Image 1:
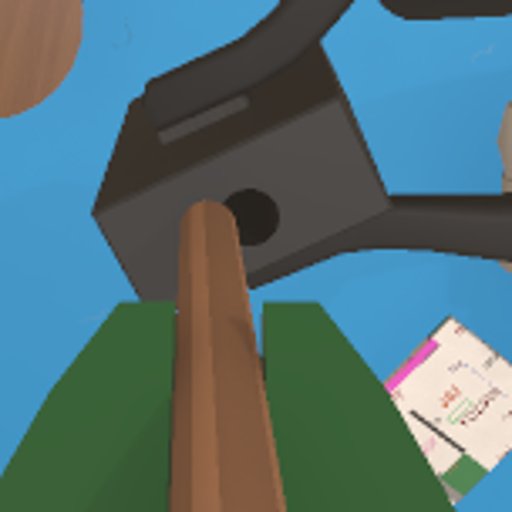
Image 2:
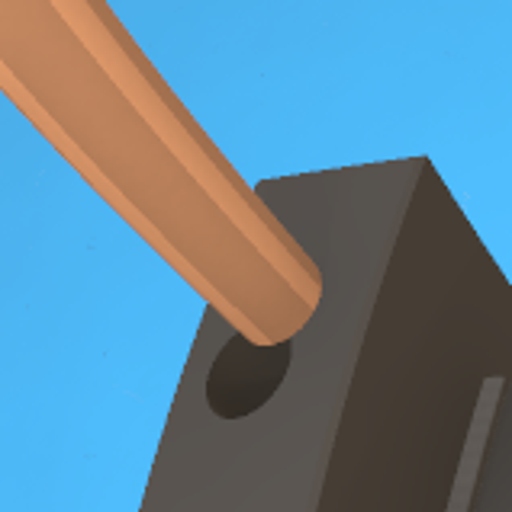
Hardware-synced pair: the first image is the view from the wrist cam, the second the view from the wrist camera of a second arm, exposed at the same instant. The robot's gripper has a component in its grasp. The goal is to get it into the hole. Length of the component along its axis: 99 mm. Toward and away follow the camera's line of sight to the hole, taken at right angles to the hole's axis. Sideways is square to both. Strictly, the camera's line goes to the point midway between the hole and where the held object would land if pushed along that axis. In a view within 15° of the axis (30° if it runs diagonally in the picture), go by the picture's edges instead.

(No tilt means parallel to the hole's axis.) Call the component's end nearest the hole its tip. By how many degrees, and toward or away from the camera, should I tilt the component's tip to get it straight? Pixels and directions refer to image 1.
7 degrees, toward the camera.
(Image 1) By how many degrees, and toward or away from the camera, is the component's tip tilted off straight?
7 degrees, away from the camera.
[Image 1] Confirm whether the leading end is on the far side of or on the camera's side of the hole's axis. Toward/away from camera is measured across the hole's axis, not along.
far side
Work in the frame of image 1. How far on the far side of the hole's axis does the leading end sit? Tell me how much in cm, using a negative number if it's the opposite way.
0.1
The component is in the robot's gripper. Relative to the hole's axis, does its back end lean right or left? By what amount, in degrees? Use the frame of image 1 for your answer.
right, 2°
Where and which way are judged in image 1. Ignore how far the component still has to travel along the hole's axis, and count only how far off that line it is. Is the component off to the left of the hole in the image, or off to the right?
It's off to the left.
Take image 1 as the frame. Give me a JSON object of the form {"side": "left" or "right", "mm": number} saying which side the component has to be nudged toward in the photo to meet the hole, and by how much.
{"side": "right", "mm": 6}
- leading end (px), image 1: (208, 228)
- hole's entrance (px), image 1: (249, 217)
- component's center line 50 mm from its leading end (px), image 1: (216, 345)
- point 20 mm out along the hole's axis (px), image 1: (251, 271)
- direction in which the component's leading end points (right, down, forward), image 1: [-0.03, -0.20, 0.98]
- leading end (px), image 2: (278, 299)
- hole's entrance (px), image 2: (247, 368)
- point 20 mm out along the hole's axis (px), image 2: (92, 214)
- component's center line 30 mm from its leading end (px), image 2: (62, 57)
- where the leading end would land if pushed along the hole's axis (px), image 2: (282, 303)
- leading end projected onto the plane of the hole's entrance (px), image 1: (208, 226)
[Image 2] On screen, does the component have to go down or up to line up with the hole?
Down
